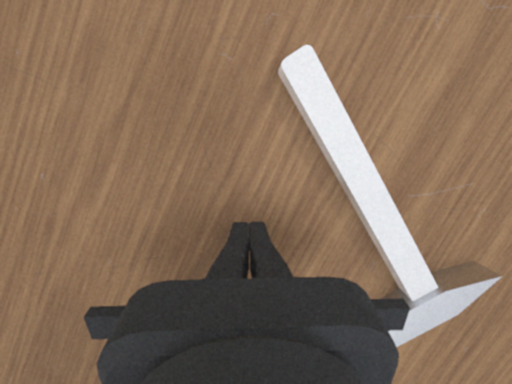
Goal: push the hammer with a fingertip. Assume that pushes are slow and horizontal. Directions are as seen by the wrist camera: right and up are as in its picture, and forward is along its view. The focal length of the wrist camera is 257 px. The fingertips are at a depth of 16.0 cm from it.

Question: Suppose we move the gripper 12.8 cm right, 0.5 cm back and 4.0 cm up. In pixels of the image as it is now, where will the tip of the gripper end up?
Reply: [460, 172]

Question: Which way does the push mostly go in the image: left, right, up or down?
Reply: right

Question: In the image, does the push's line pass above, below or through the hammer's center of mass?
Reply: Above it

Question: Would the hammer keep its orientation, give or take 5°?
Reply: No.

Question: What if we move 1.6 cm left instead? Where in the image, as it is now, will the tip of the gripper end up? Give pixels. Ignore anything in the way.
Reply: [222, 237]

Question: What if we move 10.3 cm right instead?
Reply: [413, 237]
